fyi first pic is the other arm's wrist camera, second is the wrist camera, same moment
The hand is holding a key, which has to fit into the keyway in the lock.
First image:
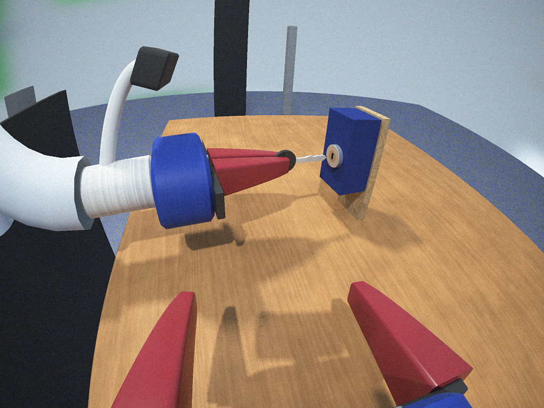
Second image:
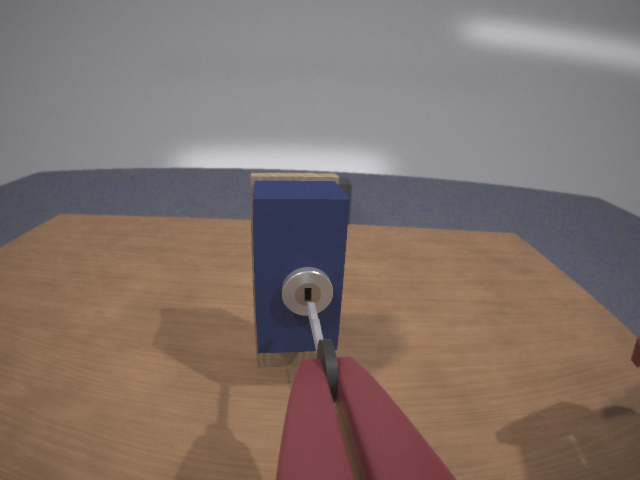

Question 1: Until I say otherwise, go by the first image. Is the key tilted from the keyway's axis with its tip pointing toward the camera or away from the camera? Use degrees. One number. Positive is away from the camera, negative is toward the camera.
0
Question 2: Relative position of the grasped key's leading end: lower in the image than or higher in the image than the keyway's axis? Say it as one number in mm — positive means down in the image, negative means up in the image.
0
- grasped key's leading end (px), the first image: (325, 156)
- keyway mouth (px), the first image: (332, 156)
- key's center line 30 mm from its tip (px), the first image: (298, 159)
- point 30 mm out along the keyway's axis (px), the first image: (306, 158)
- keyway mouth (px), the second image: (308, 294)
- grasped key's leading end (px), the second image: (310, 304)
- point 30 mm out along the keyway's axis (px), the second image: (316, 332)
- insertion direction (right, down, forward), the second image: [-0.15, -0.36, 0.92]
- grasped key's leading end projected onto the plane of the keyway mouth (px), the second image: (308, 294)
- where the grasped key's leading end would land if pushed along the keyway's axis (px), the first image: (332, 156)
